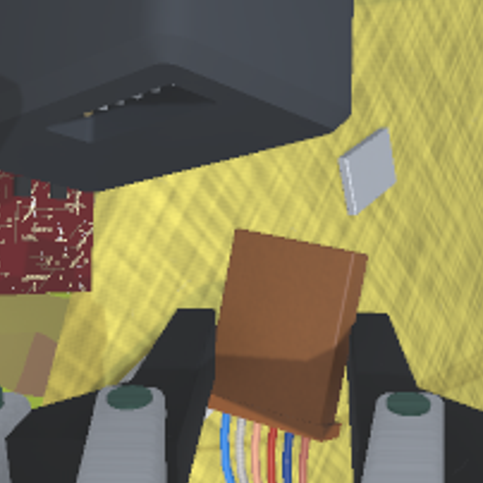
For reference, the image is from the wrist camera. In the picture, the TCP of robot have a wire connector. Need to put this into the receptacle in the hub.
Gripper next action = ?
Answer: Swing the wire connector's rear end 9° to the right and 13° nearer to the camera, pivoting on its leading end. Roll it 16° anticlockwise, as seen from its rear end. Move the wire connector 0.0189 m to the left and 0.0383 m nearer to the camera. Then slide it straight in.

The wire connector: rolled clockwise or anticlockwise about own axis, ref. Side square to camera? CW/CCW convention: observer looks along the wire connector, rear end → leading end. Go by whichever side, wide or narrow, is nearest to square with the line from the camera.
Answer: anticlockwise

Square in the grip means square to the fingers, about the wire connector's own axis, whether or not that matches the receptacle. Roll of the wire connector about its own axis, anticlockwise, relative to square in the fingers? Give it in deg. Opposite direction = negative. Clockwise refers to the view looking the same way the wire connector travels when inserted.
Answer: 26

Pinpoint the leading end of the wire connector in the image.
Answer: (301, 240)

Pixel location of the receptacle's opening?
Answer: (126, 116)

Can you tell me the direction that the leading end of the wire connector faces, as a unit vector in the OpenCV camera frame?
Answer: [0.20, -0.97, -0.12]

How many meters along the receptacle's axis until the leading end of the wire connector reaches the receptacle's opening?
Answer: 0.0025 m

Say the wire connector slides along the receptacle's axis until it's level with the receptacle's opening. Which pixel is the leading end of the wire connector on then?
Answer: (301, 222)
